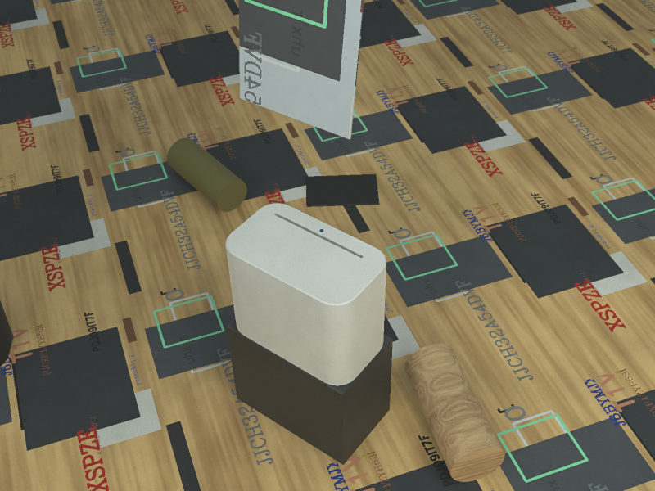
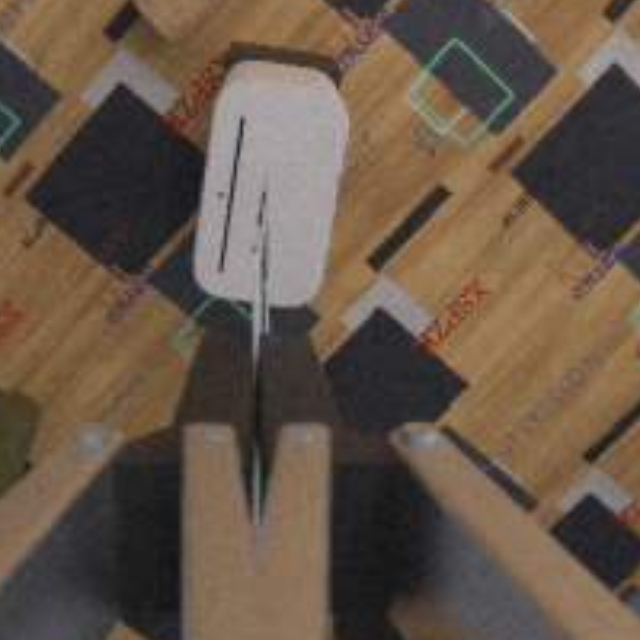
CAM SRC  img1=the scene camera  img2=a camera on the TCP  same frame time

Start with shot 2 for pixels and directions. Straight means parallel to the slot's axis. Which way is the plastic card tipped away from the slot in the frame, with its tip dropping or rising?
dropping
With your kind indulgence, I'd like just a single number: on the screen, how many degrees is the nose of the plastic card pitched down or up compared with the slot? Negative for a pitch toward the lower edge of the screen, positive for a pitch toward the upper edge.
-4°
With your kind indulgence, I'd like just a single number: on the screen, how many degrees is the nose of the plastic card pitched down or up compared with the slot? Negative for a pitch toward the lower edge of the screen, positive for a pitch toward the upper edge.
-4°
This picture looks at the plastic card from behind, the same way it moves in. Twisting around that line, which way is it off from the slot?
Counterclockwise.
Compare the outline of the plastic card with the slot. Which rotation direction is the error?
Counterclockwise
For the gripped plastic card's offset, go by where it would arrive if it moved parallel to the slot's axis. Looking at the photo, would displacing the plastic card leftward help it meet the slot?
Yes
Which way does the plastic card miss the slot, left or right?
right
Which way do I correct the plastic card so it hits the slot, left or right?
left
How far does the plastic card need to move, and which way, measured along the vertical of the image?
2.1 mm toward the top
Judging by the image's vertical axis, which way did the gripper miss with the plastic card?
Down
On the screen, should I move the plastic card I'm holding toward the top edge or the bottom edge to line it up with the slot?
top
